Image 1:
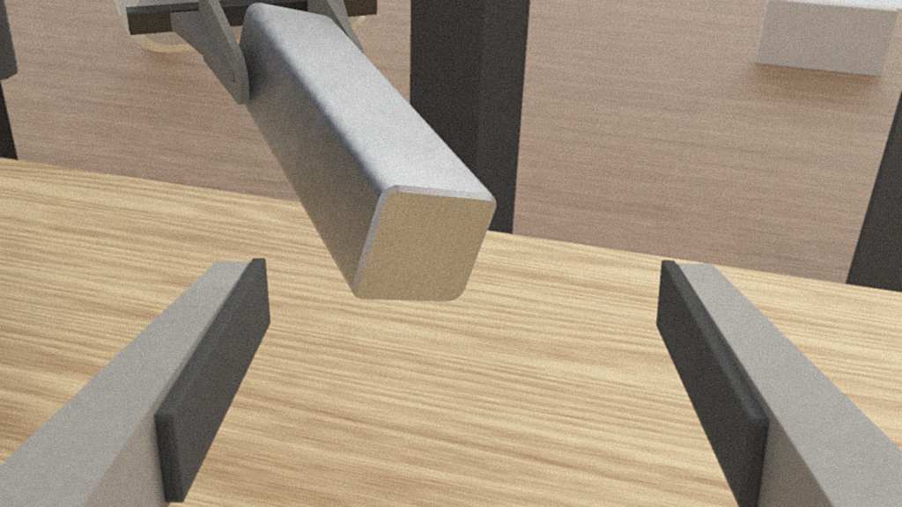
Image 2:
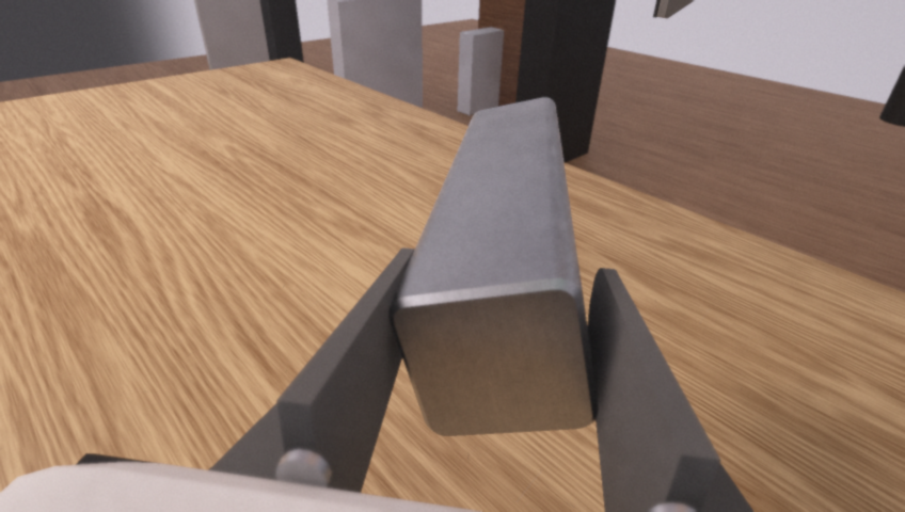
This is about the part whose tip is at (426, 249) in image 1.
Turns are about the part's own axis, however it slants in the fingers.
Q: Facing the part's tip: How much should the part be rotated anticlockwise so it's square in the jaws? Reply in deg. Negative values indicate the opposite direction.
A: +15
